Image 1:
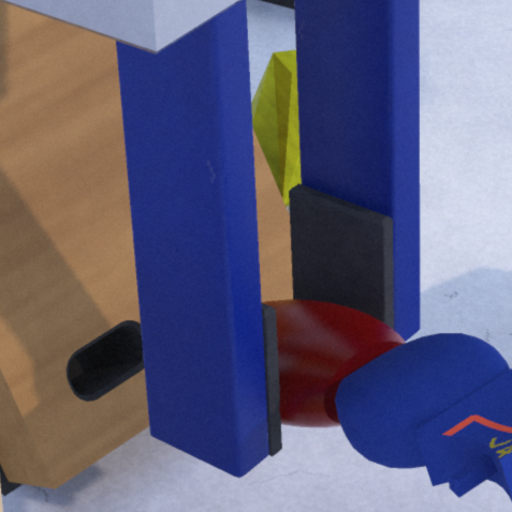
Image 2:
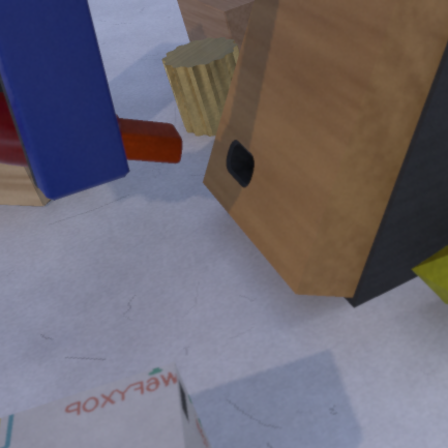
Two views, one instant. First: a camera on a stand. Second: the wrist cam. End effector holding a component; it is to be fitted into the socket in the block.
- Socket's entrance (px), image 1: (109, 360)
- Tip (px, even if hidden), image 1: (190, 328)
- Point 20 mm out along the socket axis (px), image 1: (212, 366)
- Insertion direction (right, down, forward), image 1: [-0.50, 0.03, 0.87]
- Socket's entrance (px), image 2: (239, 163)
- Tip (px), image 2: (175, 143)
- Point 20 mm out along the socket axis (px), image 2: (125, 144)
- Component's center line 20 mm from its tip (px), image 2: (38, 130)
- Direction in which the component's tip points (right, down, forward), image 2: [0.87, 0.03, 0.50]
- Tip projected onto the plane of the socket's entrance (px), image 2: (251, 156)
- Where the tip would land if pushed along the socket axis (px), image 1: (122, 326)

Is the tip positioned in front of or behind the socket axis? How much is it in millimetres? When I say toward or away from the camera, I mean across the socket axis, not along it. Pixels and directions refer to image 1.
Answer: Behind, 2 mm

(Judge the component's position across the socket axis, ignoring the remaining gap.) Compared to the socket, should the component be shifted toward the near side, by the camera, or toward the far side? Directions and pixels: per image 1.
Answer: Toward the near side, 2 mm.

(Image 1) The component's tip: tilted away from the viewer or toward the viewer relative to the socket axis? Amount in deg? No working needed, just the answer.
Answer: Away, 1°

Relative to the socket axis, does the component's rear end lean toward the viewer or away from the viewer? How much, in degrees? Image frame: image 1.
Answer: Toward, 1°
